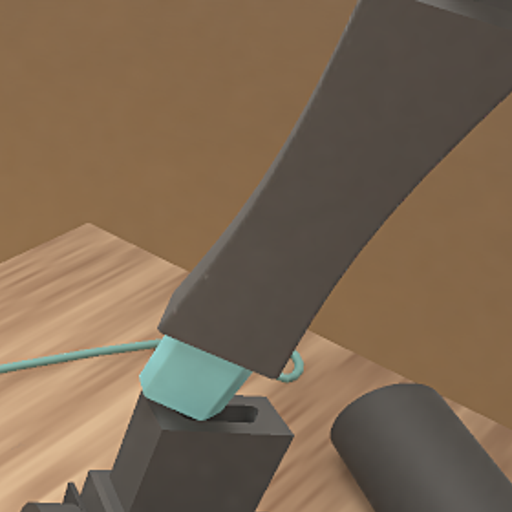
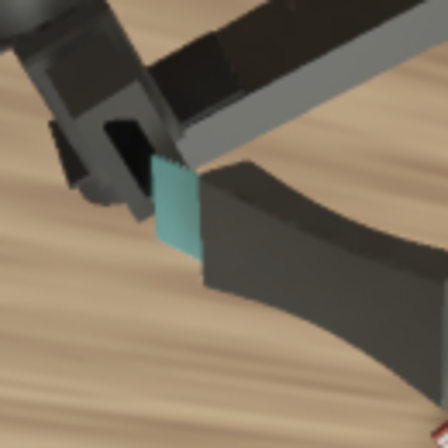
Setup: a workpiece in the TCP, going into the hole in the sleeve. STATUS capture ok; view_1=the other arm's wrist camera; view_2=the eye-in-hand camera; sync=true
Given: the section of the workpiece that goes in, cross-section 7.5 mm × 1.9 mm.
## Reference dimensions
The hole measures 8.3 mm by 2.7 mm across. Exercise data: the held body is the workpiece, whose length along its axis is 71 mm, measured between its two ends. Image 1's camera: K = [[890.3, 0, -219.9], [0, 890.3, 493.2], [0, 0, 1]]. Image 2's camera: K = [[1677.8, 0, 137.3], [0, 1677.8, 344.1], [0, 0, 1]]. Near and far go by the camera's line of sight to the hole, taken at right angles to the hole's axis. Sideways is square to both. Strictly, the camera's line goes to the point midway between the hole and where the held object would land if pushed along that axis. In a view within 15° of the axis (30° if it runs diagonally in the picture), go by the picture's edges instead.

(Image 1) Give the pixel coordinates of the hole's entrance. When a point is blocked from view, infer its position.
(215, 412)
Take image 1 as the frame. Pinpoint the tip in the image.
(175, 401)
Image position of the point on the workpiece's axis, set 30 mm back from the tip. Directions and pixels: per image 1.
(391, 100)
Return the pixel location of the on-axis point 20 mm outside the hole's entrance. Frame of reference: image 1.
(314, 191)
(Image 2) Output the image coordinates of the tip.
(163, 194)
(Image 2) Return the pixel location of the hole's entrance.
(138, 154)
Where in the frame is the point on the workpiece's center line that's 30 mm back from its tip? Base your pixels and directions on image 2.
(406, 306)
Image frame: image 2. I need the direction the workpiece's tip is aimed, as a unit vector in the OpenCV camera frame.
[-0.54, -0.32, 0.77]
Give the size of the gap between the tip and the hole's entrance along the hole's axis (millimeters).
1 mm
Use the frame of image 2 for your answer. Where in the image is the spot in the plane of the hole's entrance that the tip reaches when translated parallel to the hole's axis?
(159, 189)
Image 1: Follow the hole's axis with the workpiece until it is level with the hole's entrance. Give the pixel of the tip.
(172, 410)
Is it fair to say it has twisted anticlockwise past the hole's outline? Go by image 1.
No
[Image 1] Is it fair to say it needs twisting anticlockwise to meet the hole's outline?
Yes
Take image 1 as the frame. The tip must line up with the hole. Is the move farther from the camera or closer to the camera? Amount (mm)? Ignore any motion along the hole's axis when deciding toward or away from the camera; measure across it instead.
farther, 2 mm
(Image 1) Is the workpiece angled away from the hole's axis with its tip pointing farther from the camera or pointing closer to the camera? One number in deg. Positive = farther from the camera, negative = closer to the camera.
17.4
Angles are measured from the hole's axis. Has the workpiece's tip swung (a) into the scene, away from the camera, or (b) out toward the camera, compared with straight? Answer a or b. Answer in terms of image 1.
a
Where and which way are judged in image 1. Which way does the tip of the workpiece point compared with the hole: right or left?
Left
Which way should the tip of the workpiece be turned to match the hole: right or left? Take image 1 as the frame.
Right
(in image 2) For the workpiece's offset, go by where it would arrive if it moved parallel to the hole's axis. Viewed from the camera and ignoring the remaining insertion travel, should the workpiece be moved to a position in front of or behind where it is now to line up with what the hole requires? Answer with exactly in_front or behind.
in_front
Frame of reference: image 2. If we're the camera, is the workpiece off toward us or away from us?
away from us
